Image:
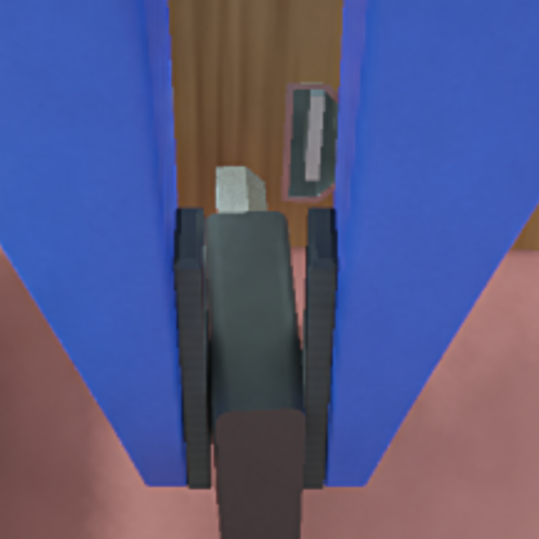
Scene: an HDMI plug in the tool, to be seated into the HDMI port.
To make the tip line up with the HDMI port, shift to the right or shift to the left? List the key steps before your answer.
Tip at [240, 219], HDMI port at [314, 145]
Gap along the axis ≈ 10.7 mm
Pushed straight in, it lands at [241, 142]
Its miss has a component of 73.6 px to the left
Scale that way ≈ 10.03 px/mm
Offset = 73.6 / 10.03 = 7.3 mm
=> Right

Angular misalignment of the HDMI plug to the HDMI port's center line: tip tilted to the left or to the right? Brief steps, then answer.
Tip at [240, 219]
30 mm back along its center line: [259, 474]
If it were straight, that would be at [238, 479]
The difference has a component of 21.8 px to the right
At about 12.1 px/mm, that's 21.8 / 12.1 = 1.8 mm
Its tail end leans asin(1.8 / 30) = 3° that way, so its tip points to the left
=> Left

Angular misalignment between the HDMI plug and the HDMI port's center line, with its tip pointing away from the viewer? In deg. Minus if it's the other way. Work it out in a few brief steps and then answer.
If it were straight, the HDMI plug would be seen about 45° from end-on
It's seen about 44° from end-on
Its tail end leans 45 - 44 = 1° toward the viewer, so its tip points away from the viewer
=> 1

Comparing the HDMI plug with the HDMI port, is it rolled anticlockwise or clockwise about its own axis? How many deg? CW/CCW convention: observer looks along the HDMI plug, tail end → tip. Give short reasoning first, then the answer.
Across its tip, its midline runs from [217, 220] to [264, 218]
Matched to the HDMI port, that would run from [216, 220] to [264, 219]
So it's rolled about 1° anticlockwise
=> 1° anticlockwise
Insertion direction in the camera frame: [0.00, -0.80, 0.61]
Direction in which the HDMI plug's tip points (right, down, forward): [-0.06, -0.78, 0.62]
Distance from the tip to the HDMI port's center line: 7.4 mm
